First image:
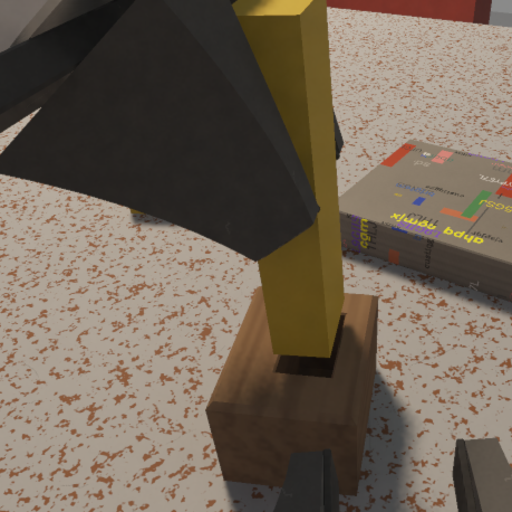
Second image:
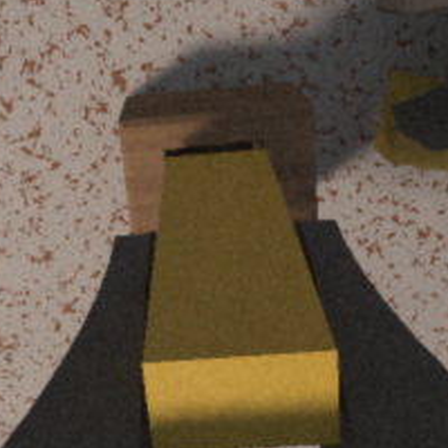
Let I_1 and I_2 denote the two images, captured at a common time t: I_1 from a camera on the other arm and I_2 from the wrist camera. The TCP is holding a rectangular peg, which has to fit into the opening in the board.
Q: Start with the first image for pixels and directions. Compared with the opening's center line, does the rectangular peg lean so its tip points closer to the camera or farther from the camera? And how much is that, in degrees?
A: 2° closer
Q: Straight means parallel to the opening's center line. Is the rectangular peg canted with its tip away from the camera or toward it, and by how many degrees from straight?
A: Tip toward the camera, 2°
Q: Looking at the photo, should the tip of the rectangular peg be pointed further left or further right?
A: It should be pointed further left.
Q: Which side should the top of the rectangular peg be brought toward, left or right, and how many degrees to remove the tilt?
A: Right, 2°
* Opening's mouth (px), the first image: (311, 341)
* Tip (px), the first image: (310, 324)
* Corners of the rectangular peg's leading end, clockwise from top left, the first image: (294, 296), (344, 298), (329, 357), (273, 354)
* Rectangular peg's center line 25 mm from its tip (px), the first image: (302, 246)
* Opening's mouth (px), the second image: (216, 172)
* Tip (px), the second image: (217, 180)
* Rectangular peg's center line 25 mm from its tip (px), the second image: (222, 224)
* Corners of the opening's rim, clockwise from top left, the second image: (165, 150), (262, 141), (266, 195), (170, 204)
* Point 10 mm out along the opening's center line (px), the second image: (218, 185)
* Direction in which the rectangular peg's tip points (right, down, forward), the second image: [0.02, -0.27, 0.96]
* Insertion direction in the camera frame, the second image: [-0.01, -0.23, 0.97]
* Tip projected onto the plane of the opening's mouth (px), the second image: (216, 172)
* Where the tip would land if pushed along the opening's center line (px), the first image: (311, 341)
